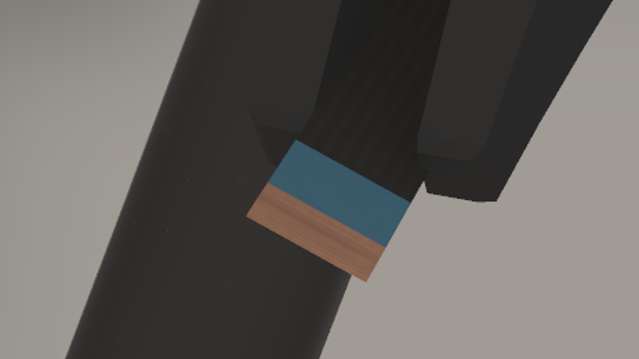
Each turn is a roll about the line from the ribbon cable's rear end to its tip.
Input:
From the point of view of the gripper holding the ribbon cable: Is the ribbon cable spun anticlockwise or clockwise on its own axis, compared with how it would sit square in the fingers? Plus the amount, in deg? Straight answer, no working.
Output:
23° anticlockwise
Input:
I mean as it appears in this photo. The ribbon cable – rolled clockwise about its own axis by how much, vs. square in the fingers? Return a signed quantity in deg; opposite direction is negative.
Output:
23
